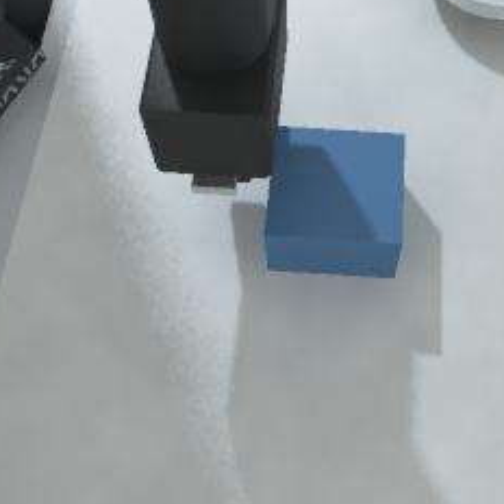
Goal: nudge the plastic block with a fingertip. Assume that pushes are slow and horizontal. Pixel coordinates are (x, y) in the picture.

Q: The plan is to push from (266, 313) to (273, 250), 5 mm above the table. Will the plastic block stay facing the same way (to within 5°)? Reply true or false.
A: false

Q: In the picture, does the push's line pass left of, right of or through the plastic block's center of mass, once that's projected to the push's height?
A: Left of it

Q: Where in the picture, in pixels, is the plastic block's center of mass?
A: (335, 202)

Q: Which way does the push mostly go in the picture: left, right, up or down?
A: up
